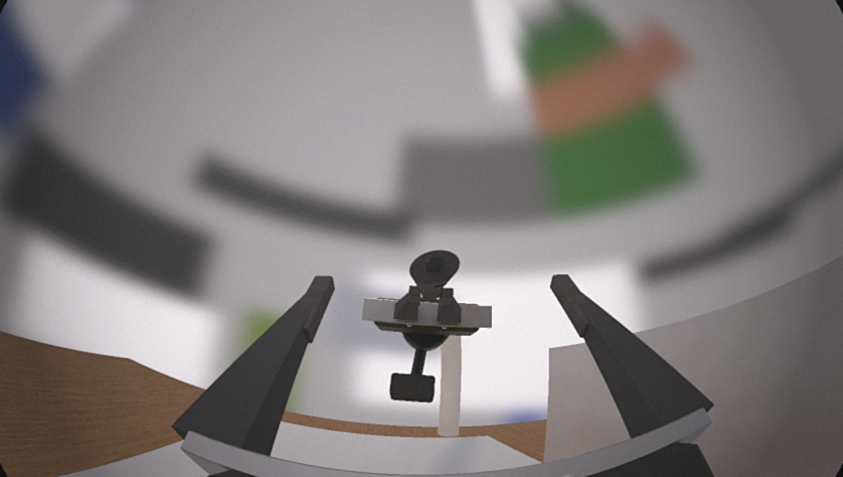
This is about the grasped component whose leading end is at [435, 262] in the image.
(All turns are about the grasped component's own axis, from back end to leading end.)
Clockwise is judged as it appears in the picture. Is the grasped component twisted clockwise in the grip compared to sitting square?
No

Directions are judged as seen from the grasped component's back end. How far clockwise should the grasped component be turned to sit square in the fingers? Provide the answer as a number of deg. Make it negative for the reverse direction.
-20

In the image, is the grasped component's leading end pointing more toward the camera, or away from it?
Toward

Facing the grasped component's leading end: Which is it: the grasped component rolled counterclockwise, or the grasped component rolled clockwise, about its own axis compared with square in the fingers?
Counterclockwise
